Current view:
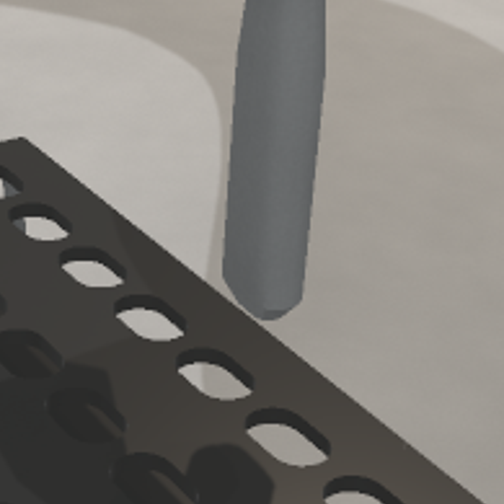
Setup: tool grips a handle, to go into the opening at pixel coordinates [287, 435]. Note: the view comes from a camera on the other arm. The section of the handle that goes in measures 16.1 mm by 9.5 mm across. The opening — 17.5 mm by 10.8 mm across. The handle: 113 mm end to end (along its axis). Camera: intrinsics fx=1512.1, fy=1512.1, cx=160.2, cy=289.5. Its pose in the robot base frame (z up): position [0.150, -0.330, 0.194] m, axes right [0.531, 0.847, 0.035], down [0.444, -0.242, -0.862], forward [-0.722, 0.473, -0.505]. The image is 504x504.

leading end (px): (260, 305)
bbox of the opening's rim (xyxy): [243, 407, 332, 465]
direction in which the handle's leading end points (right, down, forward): [-0.04, 0.84, 0.54]
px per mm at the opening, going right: 6.0
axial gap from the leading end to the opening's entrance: 20 mm
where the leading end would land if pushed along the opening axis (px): (252, 405)

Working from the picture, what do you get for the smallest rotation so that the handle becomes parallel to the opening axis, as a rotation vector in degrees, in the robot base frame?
[-1, -2, 0]

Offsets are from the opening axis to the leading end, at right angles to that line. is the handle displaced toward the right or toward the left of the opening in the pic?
toward the left

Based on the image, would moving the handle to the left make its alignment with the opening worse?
Yes

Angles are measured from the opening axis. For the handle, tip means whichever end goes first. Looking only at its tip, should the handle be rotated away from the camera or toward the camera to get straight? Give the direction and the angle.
Toward the camera, 2°

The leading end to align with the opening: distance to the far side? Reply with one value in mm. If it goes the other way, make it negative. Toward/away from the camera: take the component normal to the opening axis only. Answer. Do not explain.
-8

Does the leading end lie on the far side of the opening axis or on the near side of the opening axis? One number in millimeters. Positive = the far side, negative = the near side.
8

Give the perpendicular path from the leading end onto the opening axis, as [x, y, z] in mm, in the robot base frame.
[10.3, 0.0, 0.0]
